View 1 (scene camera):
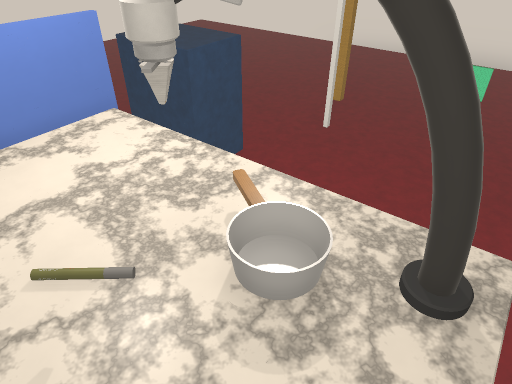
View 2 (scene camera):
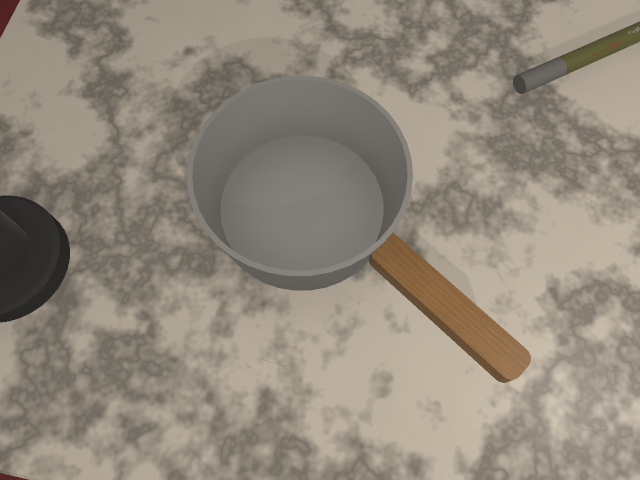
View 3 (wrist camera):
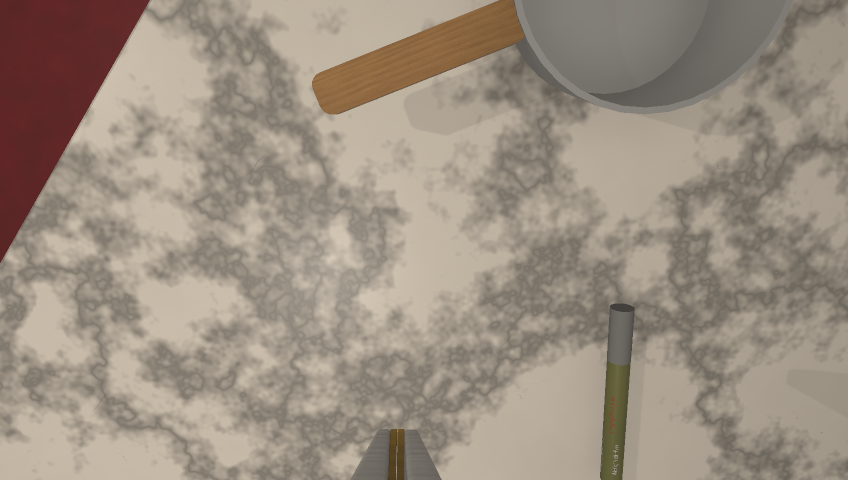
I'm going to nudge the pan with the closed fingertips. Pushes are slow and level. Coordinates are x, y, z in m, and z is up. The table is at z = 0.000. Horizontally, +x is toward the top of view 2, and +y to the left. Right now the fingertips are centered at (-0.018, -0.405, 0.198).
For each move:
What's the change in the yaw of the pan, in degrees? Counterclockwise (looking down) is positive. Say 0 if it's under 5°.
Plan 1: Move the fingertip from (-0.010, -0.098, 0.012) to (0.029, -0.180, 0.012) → -6
